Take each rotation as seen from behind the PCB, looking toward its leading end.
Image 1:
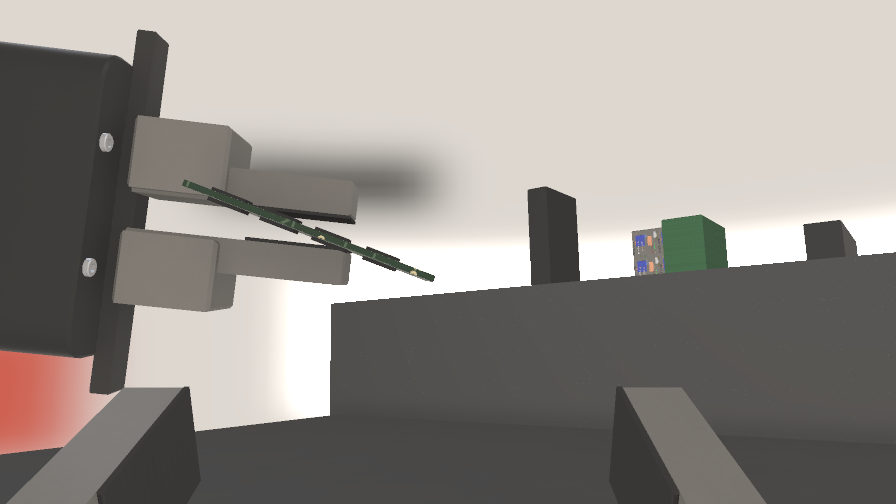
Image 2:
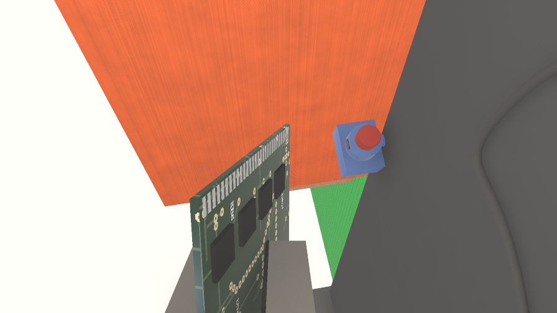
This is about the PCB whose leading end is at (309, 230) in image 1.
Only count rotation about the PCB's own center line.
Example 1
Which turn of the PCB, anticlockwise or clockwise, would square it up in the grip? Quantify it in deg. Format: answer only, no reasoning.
15° clockwise
